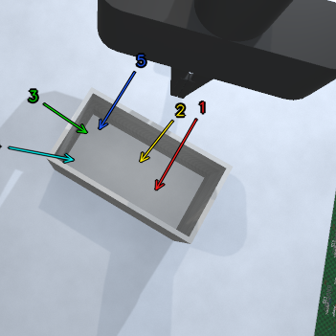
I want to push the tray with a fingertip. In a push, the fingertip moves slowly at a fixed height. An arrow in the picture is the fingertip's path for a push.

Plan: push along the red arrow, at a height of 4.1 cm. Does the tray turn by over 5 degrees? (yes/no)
yes

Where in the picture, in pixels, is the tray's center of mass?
[134, 169]
